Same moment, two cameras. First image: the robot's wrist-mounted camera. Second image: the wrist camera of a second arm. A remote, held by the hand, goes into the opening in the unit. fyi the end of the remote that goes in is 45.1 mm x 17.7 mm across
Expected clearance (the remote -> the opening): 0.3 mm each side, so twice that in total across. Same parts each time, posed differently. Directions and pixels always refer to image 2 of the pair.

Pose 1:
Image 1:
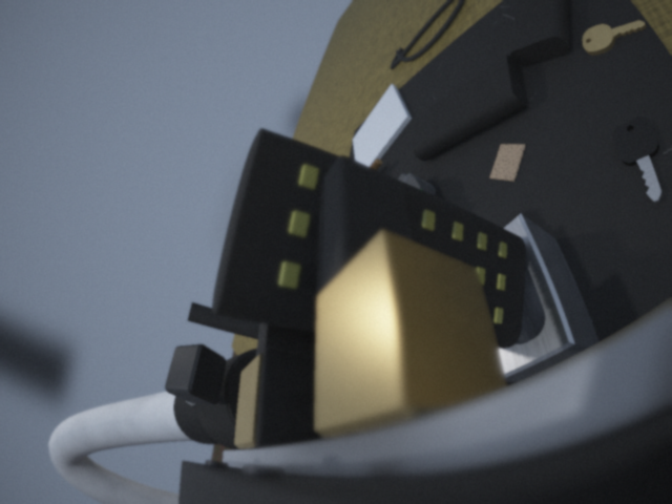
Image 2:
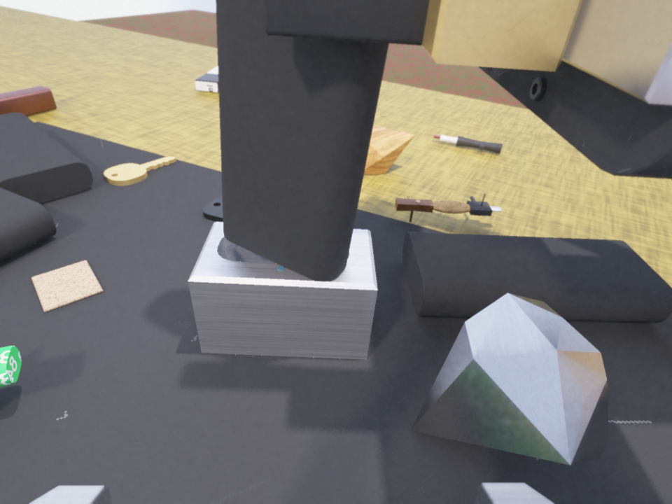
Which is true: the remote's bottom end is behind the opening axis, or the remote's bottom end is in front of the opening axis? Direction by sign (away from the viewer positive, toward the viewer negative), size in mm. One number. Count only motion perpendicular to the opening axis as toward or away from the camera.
-2.5
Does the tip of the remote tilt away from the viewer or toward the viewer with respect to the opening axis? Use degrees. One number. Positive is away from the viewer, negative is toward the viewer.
2
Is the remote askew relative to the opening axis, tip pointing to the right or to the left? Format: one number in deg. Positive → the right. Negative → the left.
-4
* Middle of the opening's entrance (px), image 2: (284, 247)

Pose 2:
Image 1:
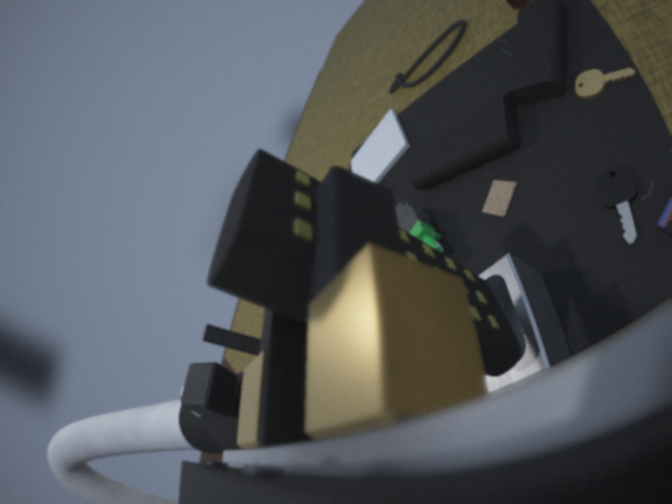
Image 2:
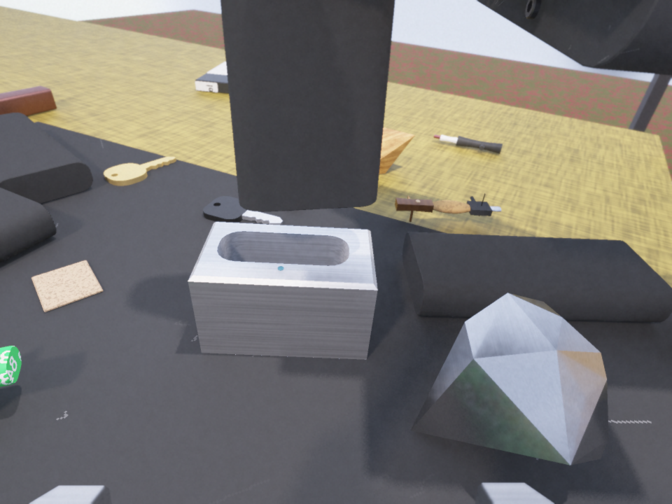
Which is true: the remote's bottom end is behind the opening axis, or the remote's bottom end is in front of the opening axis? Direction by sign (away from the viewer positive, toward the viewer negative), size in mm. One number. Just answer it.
2.5
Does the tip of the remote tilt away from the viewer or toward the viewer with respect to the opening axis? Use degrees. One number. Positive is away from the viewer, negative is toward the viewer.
-5
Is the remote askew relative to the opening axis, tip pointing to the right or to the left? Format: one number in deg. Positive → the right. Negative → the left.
1
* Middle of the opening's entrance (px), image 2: (284, 247)

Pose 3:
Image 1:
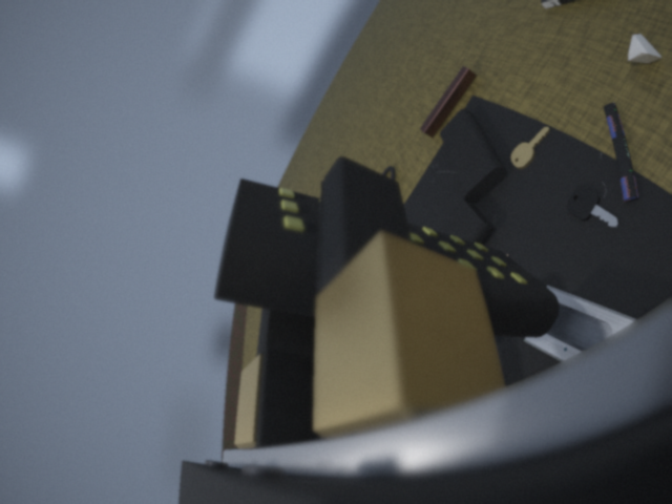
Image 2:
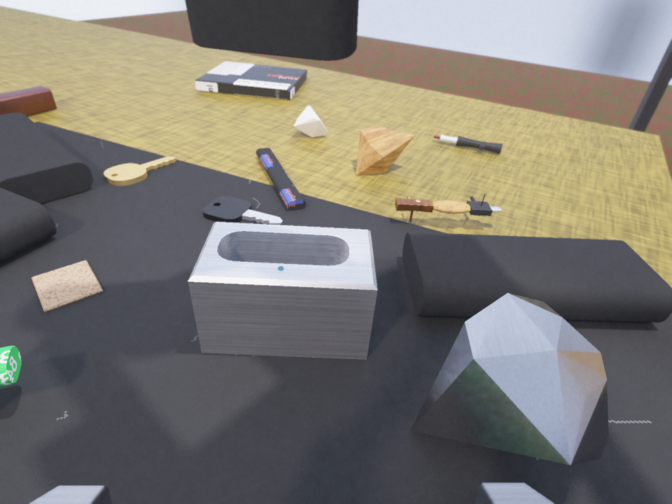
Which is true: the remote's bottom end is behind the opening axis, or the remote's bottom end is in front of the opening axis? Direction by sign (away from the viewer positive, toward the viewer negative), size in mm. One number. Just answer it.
6.3
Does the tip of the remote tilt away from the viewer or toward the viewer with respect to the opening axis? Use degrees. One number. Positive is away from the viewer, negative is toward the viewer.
6
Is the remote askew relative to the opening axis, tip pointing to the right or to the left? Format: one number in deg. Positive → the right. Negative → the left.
3
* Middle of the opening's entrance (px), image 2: (284, 247)

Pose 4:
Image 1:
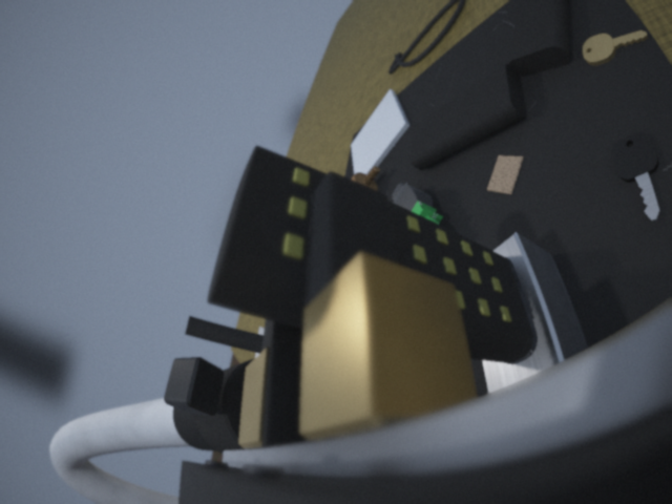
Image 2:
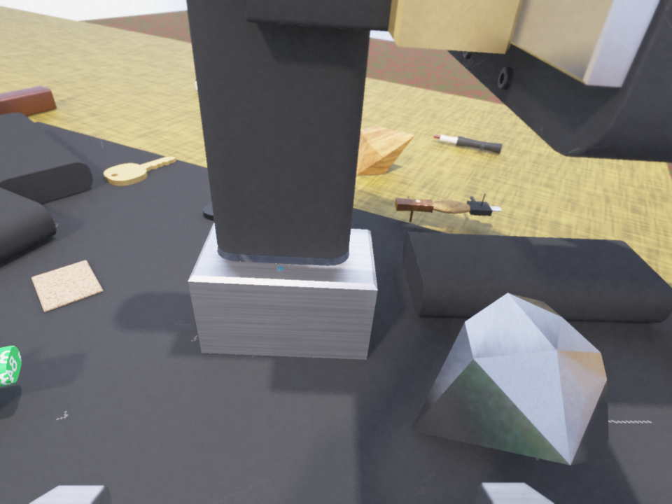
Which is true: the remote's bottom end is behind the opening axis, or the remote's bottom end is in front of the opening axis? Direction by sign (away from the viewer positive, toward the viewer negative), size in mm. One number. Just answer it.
0.0
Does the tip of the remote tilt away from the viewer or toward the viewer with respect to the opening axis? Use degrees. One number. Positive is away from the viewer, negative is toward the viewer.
0
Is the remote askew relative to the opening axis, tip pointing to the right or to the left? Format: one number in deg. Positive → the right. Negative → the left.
0
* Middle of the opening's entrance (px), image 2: (284, 247)

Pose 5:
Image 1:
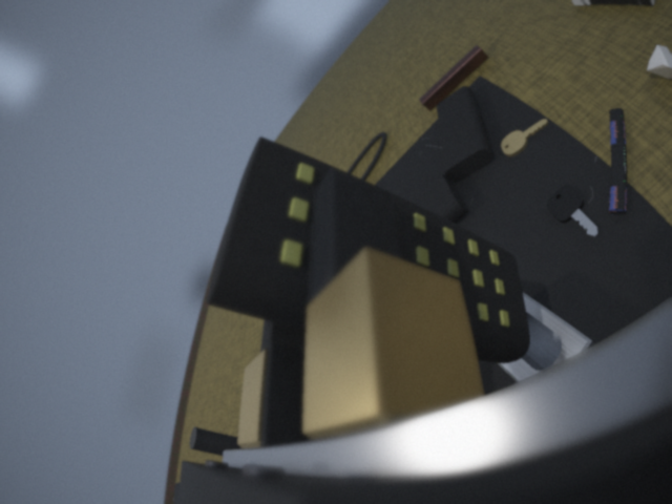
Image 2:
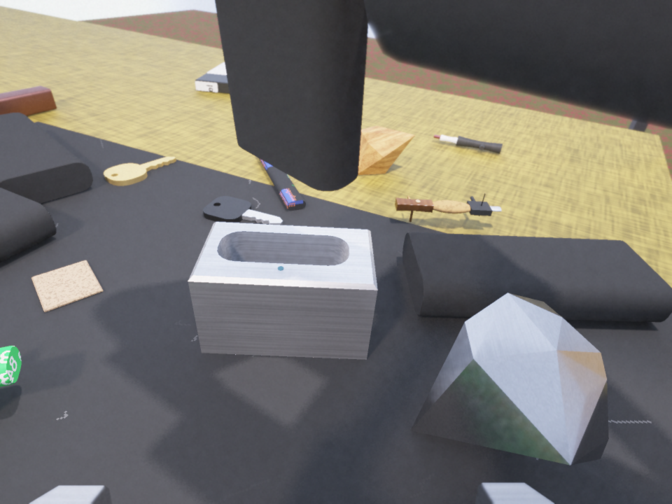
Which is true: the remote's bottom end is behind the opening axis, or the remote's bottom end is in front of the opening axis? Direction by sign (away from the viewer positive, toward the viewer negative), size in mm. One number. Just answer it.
6.1
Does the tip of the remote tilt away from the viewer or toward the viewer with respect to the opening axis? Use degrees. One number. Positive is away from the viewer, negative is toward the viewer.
8
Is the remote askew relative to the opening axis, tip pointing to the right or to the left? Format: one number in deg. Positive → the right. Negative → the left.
3
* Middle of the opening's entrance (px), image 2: (284, 247)

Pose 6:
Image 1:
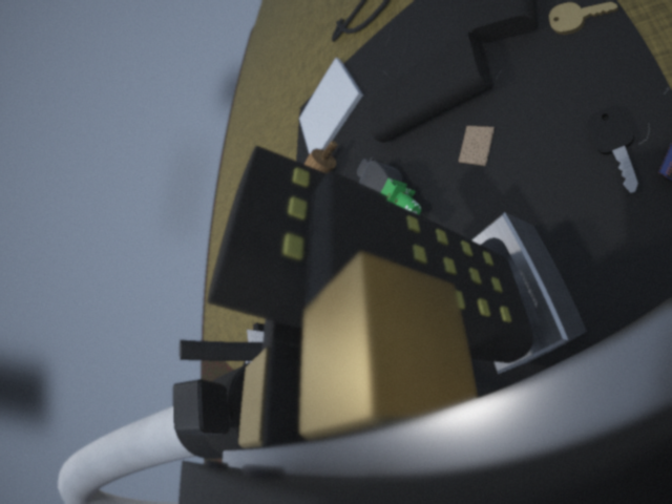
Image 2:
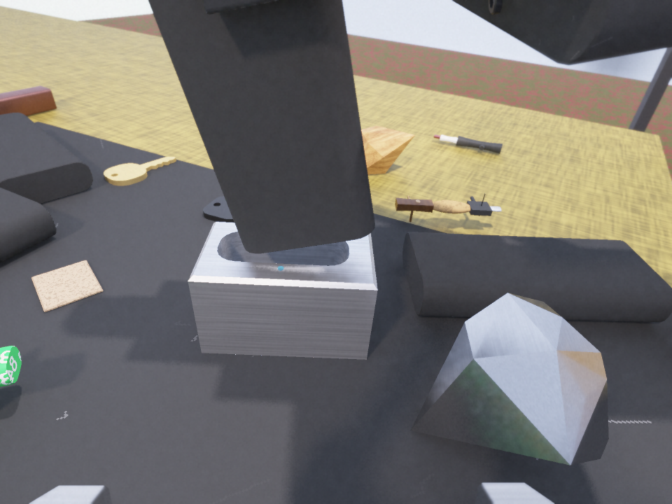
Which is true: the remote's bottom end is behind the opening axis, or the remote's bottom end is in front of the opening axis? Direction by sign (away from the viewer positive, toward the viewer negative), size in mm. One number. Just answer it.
-1.0
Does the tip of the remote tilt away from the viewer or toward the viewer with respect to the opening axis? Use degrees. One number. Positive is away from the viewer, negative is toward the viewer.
0
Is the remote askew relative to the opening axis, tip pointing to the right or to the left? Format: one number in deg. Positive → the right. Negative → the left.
14
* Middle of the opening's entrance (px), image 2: (284, 247)
